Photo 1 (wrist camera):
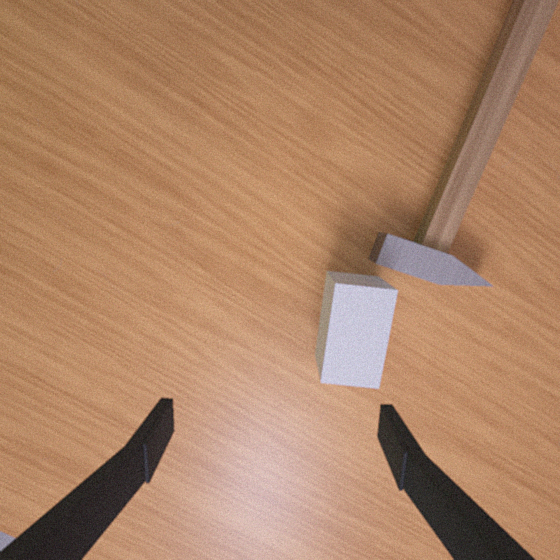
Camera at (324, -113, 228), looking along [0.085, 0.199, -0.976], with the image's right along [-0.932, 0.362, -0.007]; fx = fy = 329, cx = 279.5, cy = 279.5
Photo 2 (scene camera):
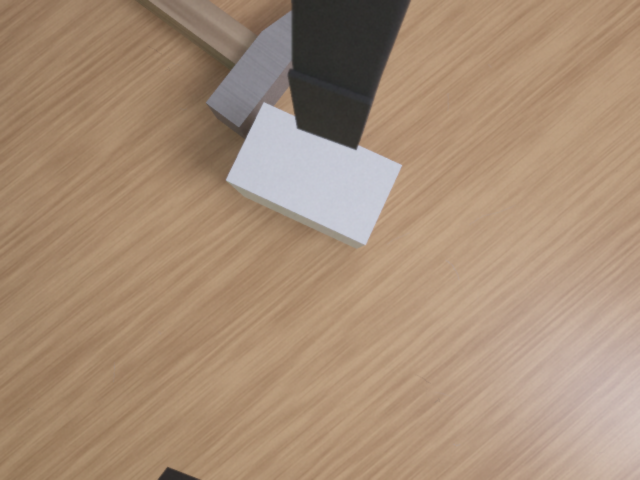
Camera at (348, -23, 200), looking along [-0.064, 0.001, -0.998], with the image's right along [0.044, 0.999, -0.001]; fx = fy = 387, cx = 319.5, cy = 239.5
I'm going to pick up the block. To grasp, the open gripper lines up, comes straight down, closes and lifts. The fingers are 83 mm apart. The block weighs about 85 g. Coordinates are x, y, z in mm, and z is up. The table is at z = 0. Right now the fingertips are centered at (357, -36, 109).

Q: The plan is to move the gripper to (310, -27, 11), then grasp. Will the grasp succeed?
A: Yes.
